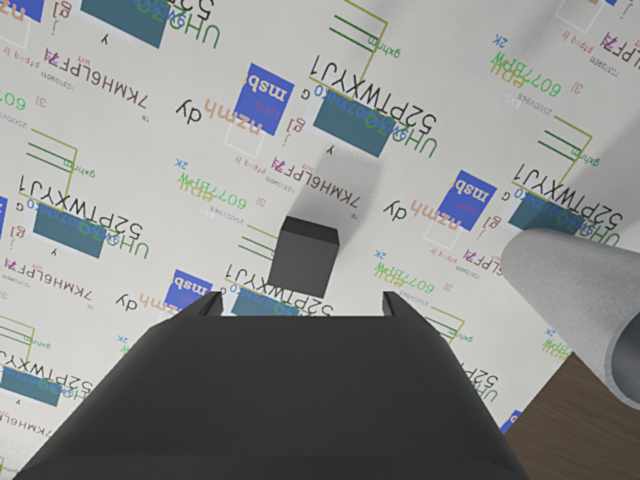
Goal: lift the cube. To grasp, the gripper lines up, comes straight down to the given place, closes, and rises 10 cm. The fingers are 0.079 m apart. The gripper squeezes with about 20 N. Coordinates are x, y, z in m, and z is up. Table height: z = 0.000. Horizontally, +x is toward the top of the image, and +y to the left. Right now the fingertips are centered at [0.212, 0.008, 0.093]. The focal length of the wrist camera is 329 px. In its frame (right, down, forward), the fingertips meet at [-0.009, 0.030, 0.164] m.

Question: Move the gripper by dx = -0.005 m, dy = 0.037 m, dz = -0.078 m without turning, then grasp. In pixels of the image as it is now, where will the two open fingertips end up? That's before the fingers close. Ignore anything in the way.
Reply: [204, 255] and [312, 255]

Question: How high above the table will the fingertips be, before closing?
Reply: 0.015 m

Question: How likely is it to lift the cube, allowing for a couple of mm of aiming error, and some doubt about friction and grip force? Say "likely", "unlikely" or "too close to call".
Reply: unlikely
